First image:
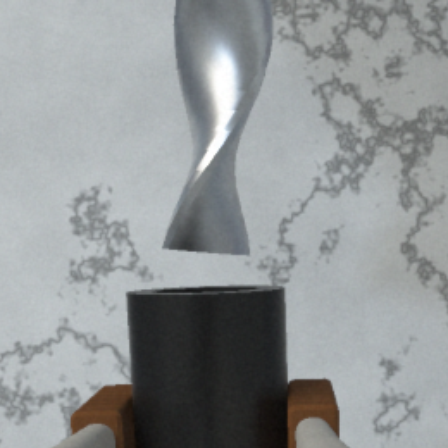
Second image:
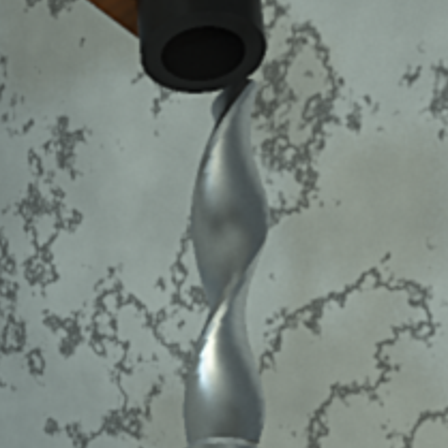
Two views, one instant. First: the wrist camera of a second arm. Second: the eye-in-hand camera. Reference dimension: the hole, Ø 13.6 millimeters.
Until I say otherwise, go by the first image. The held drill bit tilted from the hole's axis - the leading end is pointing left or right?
left
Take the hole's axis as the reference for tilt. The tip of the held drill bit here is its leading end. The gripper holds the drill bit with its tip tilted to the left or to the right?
The tip is tilted to the left.
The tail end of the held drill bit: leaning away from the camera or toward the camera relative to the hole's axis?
toward
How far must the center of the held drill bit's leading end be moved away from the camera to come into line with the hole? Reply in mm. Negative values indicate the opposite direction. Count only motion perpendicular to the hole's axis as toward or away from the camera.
-7.2
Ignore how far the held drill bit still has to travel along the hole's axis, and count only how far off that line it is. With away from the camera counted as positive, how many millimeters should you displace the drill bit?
-7.2 mm
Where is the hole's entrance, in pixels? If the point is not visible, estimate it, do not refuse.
(206, 289)
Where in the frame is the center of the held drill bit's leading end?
(207, 251)
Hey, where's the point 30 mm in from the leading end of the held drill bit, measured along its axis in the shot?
(224, 14)
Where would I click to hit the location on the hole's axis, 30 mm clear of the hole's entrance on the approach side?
(194, 40)
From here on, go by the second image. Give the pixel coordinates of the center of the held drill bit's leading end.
(234, 98)
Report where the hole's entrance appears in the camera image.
(203, 54)
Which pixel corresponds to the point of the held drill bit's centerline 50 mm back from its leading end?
(225, 392)
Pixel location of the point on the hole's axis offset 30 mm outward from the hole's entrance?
(218, 223)
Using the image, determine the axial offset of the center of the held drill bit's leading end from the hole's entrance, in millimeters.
4.7 mm
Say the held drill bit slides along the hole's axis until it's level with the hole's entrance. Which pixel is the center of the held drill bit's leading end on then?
(231, 74)
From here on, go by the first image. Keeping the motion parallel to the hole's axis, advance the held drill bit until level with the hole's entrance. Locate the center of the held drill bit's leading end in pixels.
(208, 287)
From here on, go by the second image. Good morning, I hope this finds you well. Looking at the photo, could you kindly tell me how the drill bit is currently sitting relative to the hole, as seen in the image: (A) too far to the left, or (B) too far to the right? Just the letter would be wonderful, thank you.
B
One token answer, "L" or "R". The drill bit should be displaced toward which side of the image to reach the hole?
L
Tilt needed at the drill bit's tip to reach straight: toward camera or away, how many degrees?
Away, 3°
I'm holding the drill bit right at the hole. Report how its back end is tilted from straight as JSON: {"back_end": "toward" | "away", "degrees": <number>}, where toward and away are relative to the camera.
{"back_end": "away", "degrees": 3}
